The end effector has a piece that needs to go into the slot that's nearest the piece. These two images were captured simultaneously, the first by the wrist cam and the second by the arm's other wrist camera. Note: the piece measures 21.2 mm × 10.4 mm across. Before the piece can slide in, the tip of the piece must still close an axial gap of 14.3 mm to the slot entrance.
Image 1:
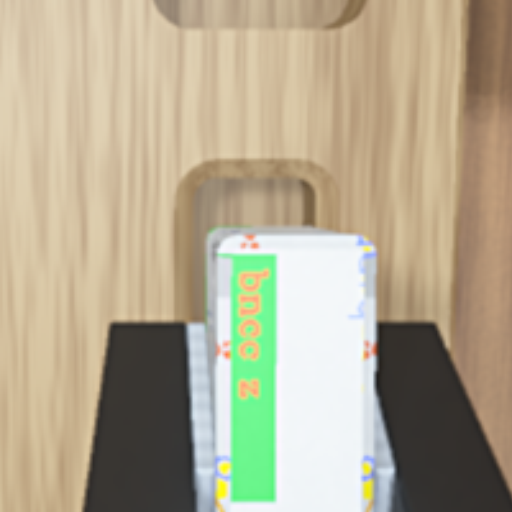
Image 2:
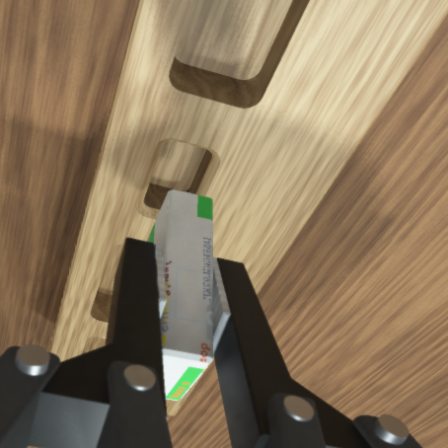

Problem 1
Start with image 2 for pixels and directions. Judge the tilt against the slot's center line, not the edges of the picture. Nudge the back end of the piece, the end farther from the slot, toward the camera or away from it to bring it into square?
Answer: Toward the camera

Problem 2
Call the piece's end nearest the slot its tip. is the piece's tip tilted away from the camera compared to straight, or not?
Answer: no

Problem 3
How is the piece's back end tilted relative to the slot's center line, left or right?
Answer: right

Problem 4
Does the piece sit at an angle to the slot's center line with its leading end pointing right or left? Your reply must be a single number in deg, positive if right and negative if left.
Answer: -2

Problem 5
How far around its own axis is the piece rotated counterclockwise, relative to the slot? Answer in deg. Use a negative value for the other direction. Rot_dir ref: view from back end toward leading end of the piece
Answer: 0

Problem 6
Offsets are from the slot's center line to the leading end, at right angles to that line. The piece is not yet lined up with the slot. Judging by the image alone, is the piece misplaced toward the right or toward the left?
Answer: Toward the right

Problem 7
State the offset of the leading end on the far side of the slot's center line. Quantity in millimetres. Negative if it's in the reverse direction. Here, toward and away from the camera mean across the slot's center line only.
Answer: -1.8

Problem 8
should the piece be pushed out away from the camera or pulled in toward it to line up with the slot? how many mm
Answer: pushed out away from the camera, 1.8 mm
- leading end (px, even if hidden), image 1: (262, 342)
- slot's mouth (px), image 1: (256, 295)
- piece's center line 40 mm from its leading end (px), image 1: (295, 396)
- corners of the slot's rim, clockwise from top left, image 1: (195, 179), (320, 179), (315, 407), (193, 408)
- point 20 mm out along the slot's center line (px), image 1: (281, 331)
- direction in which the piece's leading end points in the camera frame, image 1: [0.02, -0.09, 1.00]
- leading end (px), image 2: (178, 219)
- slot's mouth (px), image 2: (175, 184)
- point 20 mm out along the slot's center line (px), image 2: (170, 241)
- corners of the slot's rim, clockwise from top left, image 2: (165, 143), (214, 156), (185, 221), (140, 210)
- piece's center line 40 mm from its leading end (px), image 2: (171, 378)
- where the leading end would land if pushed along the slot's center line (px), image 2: (181, 179)
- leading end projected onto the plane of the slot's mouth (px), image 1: (246, 315)

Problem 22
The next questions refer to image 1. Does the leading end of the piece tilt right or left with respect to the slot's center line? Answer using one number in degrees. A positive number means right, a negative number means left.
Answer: +3

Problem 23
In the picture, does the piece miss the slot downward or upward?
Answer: It misses downward in the picture.

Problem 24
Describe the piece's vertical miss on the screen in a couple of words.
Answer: Too far down
